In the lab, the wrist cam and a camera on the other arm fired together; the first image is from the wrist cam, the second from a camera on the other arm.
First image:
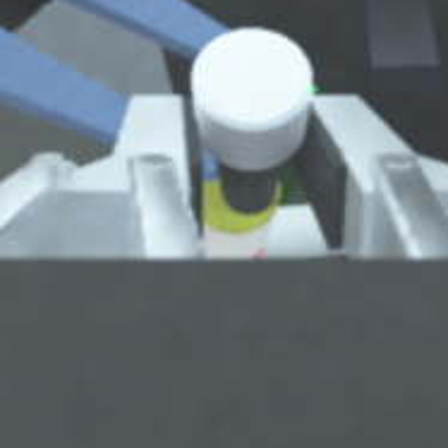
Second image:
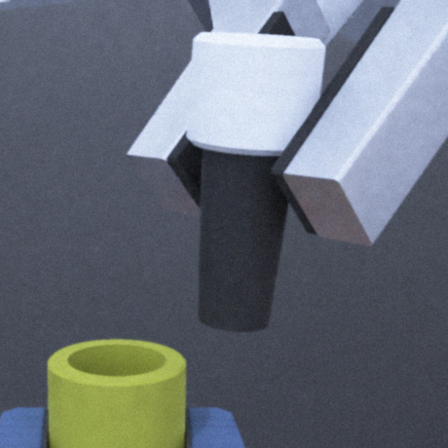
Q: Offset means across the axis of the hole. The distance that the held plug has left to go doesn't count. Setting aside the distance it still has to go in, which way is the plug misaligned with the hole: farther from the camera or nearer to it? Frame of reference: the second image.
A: Farther
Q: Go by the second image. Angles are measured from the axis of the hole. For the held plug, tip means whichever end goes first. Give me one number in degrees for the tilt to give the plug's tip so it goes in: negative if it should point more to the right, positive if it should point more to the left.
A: -3°
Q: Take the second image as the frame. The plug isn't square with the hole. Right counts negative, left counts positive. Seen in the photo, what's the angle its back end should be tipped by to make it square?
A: 3°
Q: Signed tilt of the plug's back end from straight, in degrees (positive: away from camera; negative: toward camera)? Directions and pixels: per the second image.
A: -3°
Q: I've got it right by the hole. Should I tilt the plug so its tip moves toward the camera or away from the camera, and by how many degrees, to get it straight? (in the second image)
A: Tip toward the camera, 3°
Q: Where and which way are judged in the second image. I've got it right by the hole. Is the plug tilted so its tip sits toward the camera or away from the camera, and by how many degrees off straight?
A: Tip away from the camera, 3°
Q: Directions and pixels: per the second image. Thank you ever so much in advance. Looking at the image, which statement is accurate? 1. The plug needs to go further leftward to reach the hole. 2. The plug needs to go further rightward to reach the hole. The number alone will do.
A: 1
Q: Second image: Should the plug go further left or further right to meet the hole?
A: left
